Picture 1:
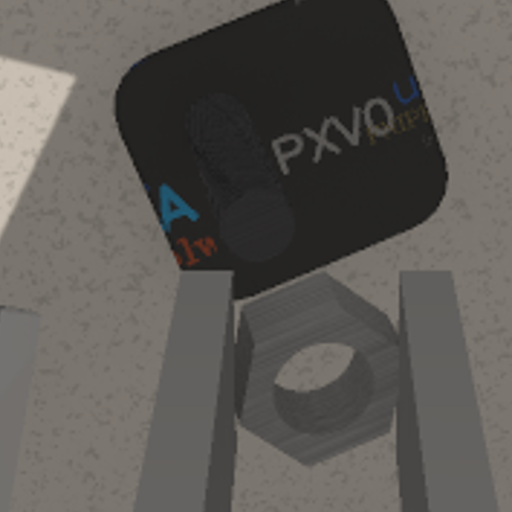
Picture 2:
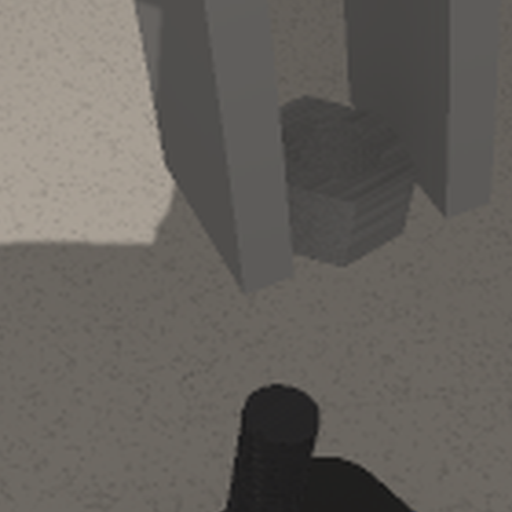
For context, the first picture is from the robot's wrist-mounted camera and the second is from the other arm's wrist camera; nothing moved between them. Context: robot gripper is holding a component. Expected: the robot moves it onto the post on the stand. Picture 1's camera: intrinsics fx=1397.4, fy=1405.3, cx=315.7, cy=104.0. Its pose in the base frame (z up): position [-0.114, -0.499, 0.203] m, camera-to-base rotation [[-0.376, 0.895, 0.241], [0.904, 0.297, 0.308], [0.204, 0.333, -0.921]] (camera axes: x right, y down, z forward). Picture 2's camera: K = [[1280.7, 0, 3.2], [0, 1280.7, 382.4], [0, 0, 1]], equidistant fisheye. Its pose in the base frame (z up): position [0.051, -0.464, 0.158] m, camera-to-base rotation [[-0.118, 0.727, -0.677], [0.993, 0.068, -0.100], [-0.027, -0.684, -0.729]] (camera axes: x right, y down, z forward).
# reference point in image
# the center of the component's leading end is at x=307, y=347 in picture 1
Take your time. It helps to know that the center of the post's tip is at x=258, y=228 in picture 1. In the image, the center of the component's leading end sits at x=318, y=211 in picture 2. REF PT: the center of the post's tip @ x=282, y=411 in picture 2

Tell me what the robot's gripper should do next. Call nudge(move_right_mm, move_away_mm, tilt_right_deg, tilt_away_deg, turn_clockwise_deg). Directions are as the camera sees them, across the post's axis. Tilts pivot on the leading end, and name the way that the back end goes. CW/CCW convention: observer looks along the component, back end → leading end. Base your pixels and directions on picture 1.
nudge(-0.1, 0.2, 0, 0, 0)
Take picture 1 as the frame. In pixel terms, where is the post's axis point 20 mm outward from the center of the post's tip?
x=287, y=301
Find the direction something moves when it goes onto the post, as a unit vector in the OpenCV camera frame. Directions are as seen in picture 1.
[-0.20, -0.33, 0.92]
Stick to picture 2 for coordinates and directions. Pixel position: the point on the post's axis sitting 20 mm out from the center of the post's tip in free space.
x=305, y=291
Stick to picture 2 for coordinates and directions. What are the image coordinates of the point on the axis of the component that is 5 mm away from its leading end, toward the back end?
x=325, y=173
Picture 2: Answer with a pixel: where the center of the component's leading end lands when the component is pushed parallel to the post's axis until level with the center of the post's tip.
x=281, y=410
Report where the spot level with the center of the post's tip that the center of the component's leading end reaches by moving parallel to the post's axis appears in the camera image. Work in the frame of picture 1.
x=259, y=226
